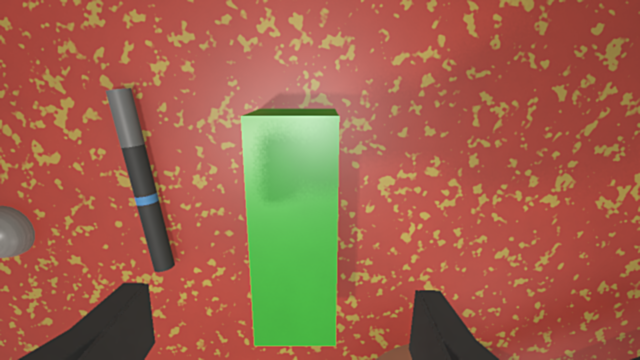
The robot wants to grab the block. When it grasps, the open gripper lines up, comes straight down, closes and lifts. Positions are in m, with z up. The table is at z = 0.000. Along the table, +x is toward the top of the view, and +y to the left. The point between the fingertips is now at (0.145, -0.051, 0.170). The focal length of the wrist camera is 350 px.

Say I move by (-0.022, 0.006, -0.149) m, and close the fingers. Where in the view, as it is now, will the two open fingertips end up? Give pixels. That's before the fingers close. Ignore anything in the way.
(242, 209) and (350, 212)

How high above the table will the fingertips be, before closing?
0.021 m

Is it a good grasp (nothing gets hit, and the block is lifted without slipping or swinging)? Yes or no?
Yes

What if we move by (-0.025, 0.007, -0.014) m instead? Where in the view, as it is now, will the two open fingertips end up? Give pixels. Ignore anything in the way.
(159, 349) and (376, 354)

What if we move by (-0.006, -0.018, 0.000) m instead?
(214, 330) and (469, 336)

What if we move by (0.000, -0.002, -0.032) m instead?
(195, 261) and (395, 266)
